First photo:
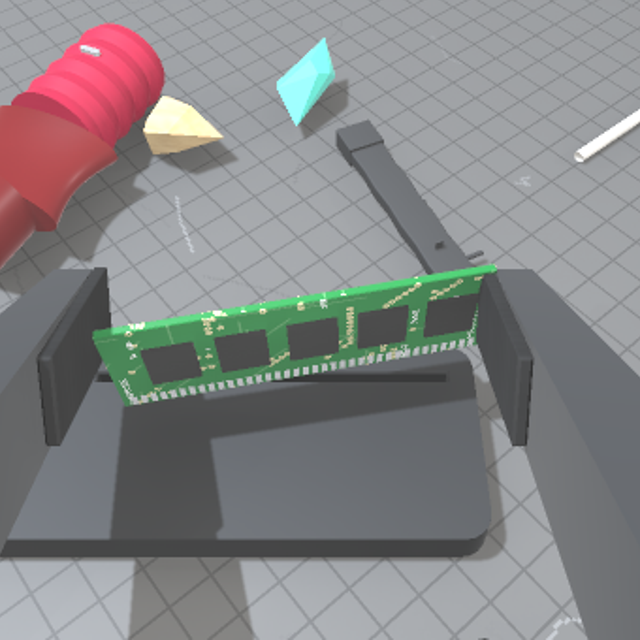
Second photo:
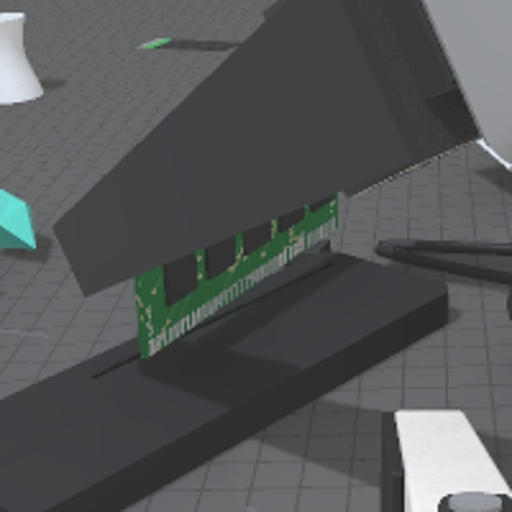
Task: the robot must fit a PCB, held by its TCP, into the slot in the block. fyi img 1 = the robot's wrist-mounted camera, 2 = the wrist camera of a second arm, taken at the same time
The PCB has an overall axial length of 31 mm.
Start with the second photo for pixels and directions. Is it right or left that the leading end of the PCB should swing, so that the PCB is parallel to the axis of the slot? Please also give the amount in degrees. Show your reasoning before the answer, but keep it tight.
Leading end at (248, 286)
10 mm back along its center line: (247, 249)
If it were straight, that would be at (244, 248)
The difference has a component of 2.9 px right
At about 4.24 px/mm, that's 2.9 / 4.24 = 0.7 mm
Its back end leans asin(0.7 / 10) = 4° that way, so its leading end points left
So: 4° right
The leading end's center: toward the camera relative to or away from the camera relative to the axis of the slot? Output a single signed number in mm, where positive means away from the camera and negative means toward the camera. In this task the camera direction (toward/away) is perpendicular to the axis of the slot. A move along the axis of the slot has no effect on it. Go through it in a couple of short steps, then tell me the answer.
The second photo: leading end at (248, 286), slot at (223, 314)
The first photo: leading end at (304, 371), slot at (272, 376)
Let g be the gap along the axis, d the offset away from the second photo's camera, and s the offset to the right in the second photo
s ≈ 6.9 mm
In the second photo it looks 5.8 mm out along the axis: 0.91 g + 0.41 d - 0.01 s = 5.8
In the first photo it looks 7.0 mm across the axis (right is positive): 0.72 d + 0.7 s = 7.0
Solving: g = 5.1 mm, d = 3.0 mm
So: 3.0
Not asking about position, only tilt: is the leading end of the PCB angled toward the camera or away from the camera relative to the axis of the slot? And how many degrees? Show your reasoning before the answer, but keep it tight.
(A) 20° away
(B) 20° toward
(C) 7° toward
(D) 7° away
If it were straight, the PCB would be seen about 67° from end-on
It's seen about 60° from end-on
Its back end leans 67 - 60 = 7° toward the camera, so its leading end points away from the camera
So: D
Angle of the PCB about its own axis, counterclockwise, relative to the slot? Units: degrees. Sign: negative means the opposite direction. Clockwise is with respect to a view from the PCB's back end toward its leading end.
10
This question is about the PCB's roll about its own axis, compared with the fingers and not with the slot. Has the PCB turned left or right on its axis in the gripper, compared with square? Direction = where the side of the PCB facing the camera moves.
right
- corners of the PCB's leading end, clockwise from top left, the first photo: (133, 398), (469, 339), (471, 346), (133, 405)
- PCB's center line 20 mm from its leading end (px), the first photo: (300, 328)
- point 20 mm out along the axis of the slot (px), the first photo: (268, 323)
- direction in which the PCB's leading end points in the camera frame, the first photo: [0.02, 0.59, 0.80]
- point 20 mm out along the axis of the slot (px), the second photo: (213, 236)
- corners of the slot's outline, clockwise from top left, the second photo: (93, 373), (327, 262), (333, 264), (99, 375)
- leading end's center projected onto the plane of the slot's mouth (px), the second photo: (251, 306)
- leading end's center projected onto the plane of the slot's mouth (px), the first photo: (305, 384)
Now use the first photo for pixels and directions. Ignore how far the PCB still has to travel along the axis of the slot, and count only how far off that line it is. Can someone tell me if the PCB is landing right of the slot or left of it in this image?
It's landing right of it.
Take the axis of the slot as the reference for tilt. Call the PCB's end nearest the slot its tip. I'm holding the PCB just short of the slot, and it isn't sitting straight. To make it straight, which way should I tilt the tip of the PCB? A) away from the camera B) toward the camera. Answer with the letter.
B
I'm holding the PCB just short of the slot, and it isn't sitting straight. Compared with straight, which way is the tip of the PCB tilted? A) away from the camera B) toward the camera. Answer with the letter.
A
